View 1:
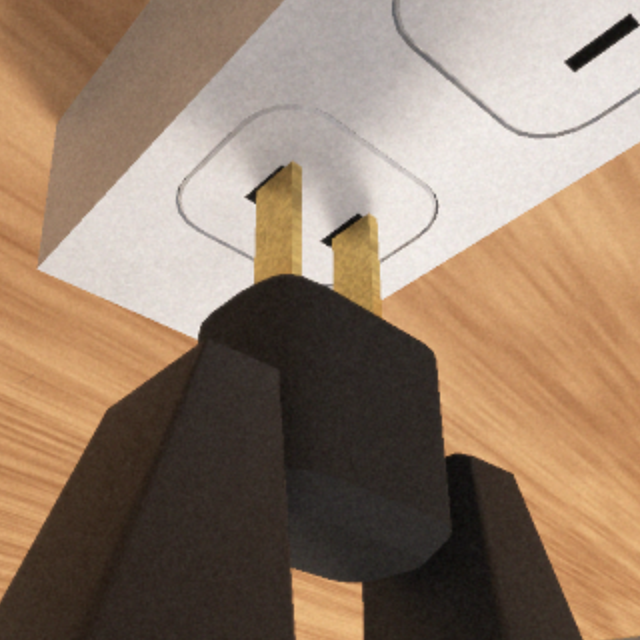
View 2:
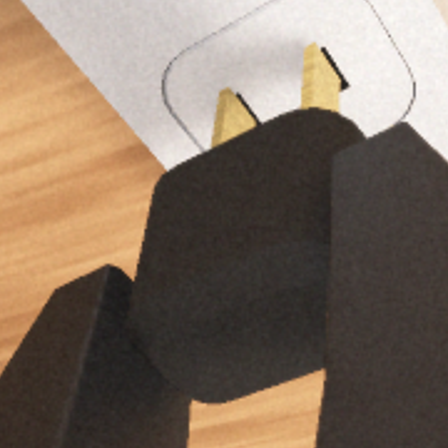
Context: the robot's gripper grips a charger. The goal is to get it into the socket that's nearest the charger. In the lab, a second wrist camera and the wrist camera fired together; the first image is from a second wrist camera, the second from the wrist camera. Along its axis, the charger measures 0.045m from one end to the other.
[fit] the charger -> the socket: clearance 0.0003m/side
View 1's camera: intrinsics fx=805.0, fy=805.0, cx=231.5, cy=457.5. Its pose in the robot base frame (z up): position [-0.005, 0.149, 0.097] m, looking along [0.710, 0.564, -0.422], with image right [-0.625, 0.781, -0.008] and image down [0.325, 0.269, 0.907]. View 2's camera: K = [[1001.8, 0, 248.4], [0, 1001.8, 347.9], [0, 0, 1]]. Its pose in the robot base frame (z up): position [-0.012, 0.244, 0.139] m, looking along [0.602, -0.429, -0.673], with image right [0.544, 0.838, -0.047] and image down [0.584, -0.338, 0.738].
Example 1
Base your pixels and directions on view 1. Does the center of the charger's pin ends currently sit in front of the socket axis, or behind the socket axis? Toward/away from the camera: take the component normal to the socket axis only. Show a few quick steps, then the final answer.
View 1: tip at [317, 202], socket at [307, 209]
View 2: tip at [279, 84], socket at [287, 93]
Let g be the gap along the axis, d the offset away from view 1's camera, and s the offset to the right in view 1
s ≈ 1.3 mm
In view 1 it looks -0.6 mm out along the axis: 0.74 g + 0.67 d - 0.01 s = -0.6
In view 2 it looks -1.1 mm across the axis (right is positive): 0.98 d + 0.19 s = -1.1
Solving: g = 0.5 mm, d = -1.4 mm
=> In front
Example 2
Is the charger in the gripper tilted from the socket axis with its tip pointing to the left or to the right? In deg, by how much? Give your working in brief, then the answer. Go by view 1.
Tip at [317, 202]
30 mm back along its center line: [320, 418]
If it were straight, that would be at [328, 421]
The difference has a component of 7.9 px to the left
At about 9.52 px/mm, that's 7.9 / 9.52 = 0.8 mm
Its back end leans asin(0.8 / 30) = 2° that way, so its tip points to the right
=> Right, 2°
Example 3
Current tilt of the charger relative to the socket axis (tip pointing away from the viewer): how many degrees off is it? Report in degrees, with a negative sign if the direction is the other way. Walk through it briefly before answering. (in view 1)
Tip at [317, 202]
30 mm back along its center line: [320, 418]
If it were straight, that would be at [328, 421]
The difference has a component of 3.0 px toward the viewer
At about 4.37 px/mm, that's 3.0 / 4.37 = 0.7 mm
Its back end leans asin(0.7 / 30) = 1° that way, so its tip points away from the viewer
=> 1
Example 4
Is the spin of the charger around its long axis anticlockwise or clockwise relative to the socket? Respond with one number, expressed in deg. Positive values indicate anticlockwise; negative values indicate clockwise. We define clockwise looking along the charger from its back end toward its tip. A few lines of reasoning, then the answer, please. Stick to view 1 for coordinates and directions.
Across its tip, its midline runs from [274, 173] to [358, 229]
Matched to the socket, that would run from [274, 173] to [358, 229]
So it's rolled about 0°
=> 0
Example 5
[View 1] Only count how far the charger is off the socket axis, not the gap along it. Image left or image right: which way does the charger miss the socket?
Image right
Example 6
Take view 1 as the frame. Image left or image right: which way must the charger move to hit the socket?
Image left
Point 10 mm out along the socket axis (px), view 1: [310, 274]
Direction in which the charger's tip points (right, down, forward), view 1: [0.04, -0.90, 0.44]
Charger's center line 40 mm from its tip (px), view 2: [257, 313]
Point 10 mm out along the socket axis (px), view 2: [286, 139]
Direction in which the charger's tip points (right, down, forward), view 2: [0.07, -0.75, 0.65]
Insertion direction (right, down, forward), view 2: [0.05, -0.74, 0.67]
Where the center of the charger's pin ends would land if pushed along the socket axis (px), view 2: [279, 82]
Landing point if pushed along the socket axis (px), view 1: [317, 200]
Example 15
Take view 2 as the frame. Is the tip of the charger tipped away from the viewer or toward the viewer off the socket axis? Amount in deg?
Toward, 1°
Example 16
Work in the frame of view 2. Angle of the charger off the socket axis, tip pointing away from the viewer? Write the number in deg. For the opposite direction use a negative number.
-1
